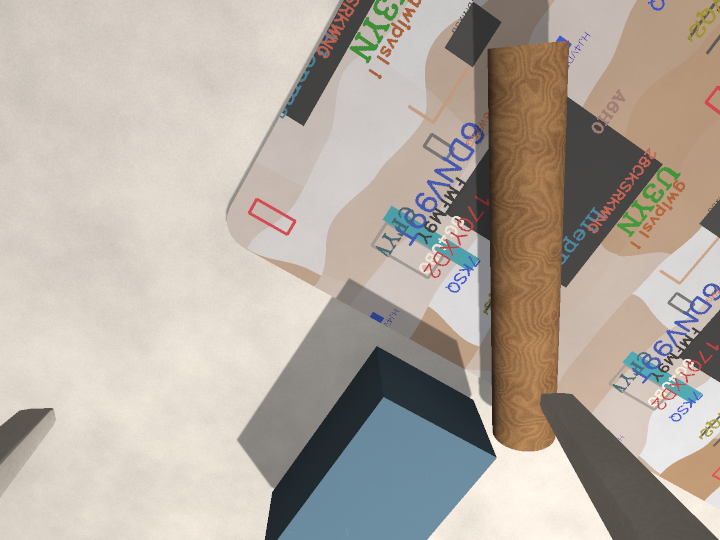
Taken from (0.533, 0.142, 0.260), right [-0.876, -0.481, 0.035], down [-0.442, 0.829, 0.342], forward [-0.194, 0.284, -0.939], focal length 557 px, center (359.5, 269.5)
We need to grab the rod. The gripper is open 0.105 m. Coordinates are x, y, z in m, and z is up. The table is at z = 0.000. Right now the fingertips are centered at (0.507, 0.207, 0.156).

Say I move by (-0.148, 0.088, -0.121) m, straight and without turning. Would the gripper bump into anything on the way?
Yes.

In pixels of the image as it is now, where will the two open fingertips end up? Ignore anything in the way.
(394, 518) and (596, 511)

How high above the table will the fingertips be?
0.035 m

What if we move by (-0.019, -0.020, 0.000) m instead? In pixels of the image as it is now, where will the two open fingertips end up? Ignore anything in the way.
(173, 378) and (664, 364)
